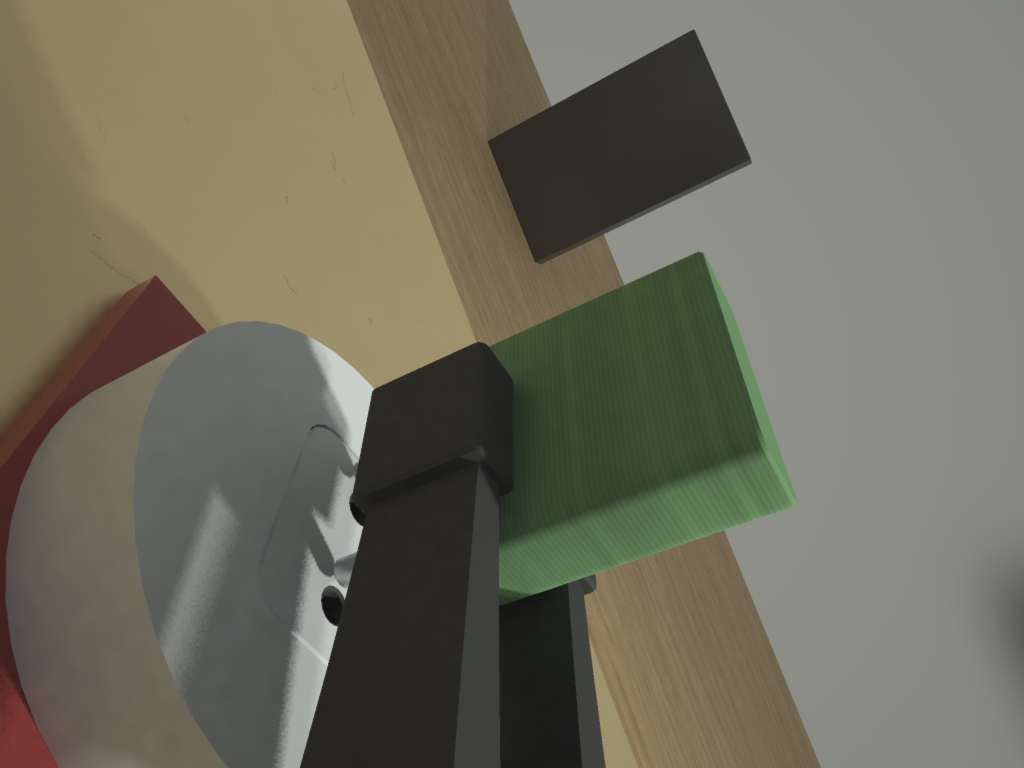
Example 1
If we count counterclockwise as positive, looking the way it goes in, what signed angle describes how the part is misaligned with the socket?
5.3°
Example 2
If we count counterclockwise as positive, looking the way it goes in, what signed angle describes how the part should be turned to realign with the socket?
-5.3°
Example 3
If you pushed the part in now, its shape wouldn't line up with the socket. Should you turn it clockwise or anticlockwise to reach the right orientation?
Turn it clockwise.
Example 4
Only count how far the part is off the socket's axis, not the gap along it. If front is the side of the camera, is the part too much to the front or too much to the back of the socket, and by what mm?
Too much to the back, 1 mm.
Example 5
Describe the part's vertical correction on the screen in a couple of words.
Move it down
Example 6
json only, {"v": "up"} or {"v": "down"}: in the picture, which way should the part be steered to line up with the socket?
{"v": "down"}
